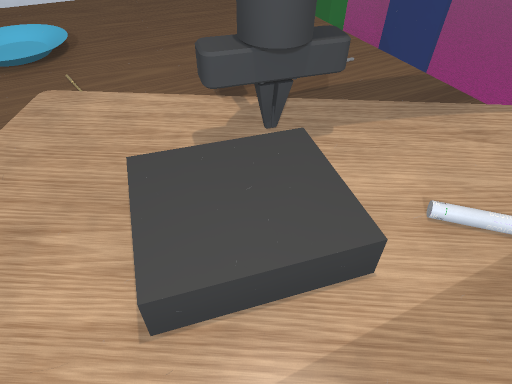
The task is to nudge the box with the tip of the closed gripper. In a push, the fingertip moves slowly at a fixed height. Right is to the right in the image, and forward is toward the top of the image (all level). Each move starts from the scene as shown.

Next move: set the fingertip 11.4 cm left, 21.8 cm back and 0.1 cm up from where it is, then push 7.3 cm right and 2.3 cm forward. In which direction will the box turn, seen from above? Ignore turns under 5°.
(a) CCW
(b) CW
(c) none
a

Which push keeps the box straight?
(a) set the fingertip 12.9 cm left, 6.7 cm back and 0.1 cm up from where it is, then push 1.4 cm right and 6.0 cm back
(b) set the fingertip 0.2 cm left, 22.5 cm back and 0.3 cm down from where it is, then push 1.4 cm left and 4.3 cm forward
(b)

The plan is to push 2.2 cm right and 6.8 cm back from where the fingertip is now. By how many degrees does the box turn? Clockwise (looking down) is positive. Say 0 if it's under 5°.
11

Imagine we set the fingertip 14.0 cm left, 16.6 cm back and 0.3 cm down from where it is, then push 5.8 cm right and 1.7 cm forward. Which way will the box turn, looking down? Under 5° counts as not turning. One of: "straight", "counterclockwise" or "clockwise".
straight

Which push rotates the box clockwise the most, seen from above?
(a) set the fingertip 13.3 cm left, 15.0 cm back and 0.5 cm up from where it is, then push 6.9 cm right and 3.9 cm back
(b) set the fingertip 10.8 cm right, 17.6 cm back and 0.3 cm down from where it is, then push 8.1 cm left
(b)

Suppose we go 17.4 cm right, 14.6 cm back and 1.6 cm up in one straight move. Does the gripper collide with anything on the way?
Yes.

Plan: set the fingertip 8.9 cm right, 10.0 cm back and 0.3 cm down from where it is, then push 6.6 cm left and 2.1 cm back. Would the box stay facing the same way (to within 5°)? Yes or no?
Yes

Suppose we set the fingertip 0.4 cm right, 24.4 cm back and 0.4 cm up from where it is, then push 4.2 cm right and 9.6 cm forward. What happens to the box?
It slides, and turns counterclockwise by about 25° (seen from above).

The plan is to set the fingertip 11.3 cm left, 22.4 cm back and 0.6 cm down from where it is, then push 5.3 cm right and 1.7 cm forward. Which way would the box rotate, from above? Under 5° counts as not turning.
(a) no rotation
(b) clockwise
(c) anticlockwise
c

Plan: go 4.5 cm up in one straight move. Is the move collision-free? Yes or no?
Yes

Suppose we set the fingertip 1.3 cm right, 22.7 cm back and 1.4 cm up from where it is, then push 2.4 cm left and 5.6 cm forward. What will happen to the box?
It slides along with almost no turn.

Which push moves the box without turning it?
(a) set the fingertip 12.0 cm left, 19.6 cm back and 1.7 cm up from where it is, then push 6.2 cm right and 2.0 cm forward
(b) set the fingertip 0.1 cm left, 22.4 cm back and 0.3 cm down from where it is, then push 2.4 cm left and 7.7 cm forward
(b)
